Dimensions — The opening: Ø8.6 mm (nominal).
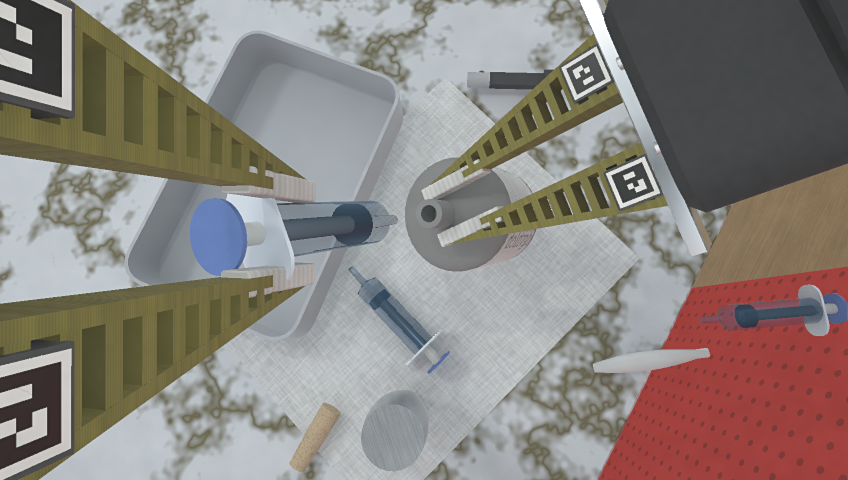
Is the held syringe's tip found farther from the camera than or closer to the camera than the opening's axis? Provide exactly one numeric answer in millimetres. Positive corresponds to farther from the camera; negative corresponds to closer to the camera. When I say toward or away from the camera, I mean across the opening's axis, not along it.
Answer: 8.9
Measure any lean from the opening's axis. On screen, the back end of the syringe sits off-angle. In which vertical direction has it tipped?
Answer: Down
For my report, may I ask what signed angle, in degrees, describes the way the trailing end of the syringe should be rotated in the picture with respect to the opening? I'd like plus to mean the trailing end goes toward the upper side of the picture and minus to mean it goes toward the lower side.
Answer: +3°
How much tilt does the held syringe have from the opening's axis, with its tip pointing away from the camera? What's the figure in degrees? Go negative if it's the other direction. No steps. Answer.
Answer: 0
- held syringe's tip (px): (394, 219)
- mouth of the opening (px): (428, 213)
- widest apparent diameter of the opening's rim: 17 px
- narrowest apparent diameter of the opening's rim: 15 px
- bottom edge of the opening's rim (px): (428, 222)
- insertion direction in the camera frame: [0.46, -0.03, 0.89]
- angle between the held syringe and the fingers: 15 deg
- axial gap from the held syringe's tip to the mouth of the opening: 18.2 mm
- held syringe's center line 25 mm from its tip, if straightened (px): (363, 219)
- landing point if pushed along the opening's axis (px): (412, 220)
